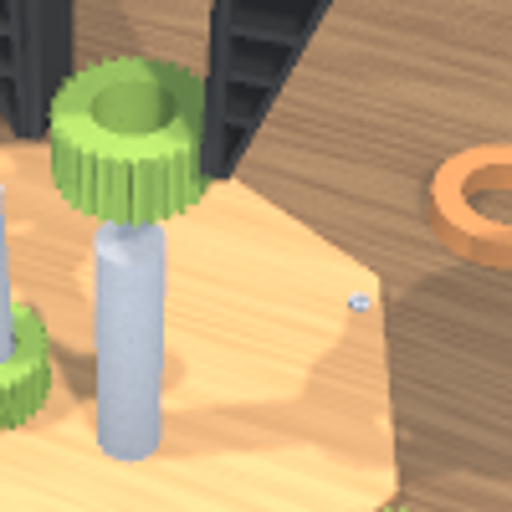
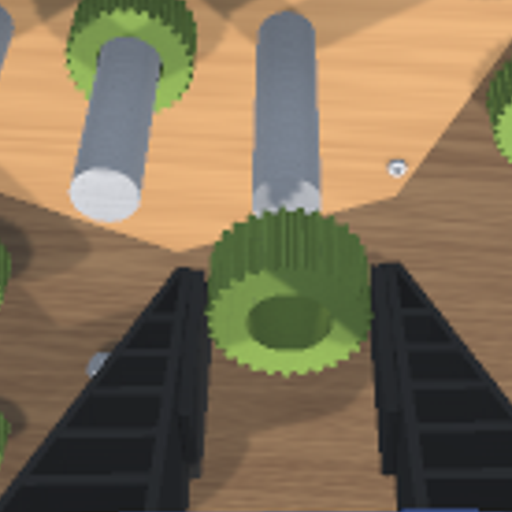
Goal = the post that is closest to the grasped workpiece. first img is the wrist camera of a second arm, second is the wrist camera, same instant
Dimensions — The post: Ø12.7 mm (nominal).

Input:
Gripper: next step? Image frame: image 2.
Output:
It's lined up and straight, so push it straight on.
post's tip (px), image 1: (130, 240)
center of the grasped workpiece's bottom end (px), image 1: (133, 171)
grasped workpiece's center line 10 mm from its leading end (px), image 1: (133, 123)
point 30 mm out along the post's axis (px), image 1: (131, 101)
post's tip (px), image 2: (286, 203)
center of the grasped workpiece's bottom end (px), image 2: (288, 265)
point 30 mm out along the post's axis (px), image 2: (286, 329)
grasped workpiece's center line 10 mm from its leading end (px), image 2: (288, 308)
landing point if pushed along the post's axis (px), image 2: (288, 203)
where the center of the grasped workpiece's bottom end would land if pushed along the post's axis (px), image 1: (132, 241)
